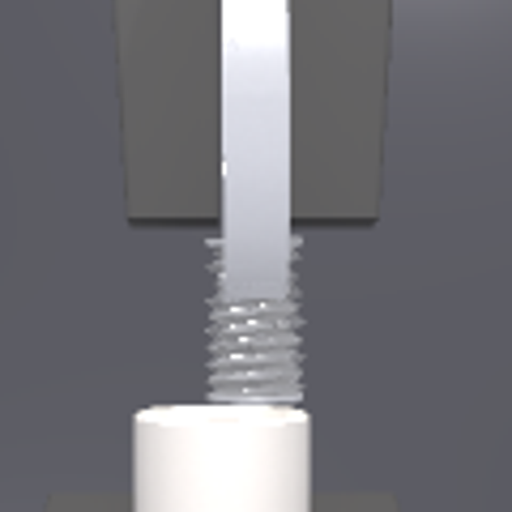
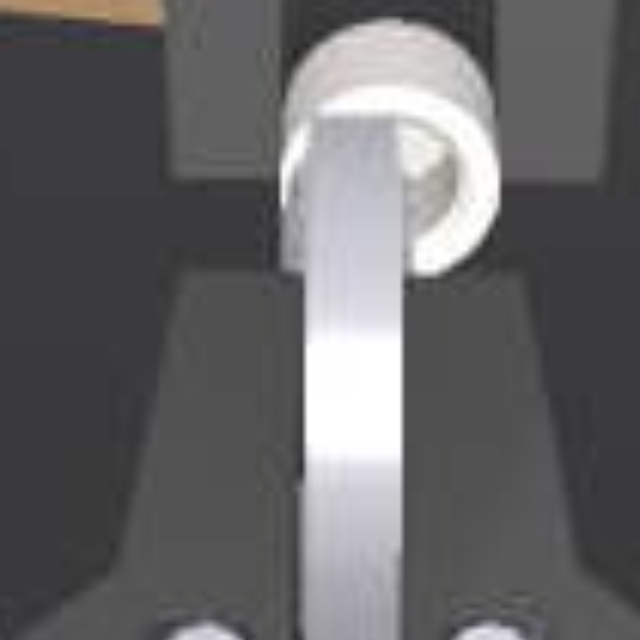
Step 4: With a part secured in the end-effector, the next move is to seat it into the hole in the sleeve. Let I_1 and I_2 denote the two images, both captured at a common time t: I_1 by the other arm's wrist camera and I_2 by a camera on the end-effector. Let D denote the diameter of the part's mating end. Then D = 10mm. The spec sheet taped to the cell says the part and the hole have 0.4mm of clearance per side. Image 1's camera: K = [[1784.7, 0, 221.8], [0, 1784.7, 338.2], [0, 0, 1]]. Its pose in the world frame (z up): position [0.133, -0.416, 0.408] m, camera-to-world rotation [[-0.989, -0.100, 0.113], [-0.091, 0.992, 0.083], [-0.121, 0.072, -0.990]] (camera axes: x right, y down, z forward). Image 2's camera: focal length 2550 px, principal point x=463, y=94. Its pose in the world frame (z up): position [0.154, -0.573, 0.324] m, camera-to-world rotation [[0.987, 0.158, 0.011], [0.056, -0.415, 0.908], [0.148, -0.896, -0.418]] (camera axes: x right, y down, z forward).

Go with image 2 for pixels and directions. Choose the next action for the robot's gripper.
Shift the part 3.3 mm right. Then push it straight in.
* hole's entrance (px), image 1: x=222, y=412
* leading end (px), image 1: x=255, y=400
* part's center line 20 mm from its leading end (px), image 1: x=253, y=198
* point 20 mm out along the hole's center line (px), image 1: x=222, y=211
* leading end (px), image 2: x=348, y=192
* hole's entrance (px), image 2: x=390, y=189
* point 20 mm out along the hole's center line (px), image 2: x=392, y=322
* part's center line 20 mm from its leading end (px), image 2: x=349, y=327
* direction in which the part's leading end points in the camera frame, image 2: [-0.05, -0.44, 0.90]
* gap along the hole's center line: 1.3 mm
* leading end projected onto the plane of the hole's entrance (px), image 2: x=348, y=185
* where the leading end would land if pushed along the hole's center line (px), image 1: x=255, y=413

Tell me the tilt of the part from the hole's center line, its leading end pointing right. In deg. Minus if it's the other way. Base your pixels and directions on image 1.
1
